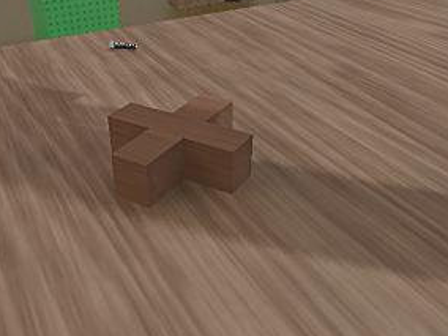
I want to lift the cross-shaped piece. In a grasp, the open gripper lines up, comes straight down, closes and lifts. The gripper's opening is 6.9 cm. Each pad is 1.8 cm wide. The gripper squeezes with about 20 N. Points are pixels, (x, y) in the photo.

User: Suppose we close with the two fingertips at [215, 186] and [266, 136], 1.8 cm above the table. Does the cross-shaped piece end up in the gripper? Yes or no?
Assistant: Yes
